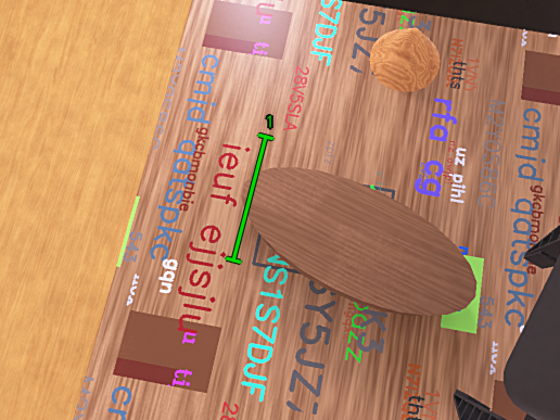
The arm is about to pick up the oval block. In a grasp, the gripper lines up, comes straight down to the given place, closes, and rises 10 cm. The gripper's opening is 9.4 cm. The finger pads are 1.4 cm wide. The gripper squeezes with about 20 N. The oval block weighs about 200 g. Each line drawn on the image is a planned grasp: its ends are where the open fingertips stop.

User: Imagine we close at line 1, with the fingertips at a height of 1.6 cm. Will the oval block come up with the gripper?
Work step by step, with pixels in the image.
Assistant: Open fingertips: (233, 260) and (265, 136)
Way in: clear.
The fingers overlap it by 1.9 cm from their tips.
They meet a corner or a slope.
That's too steep for friction to hold.
Answer: No.
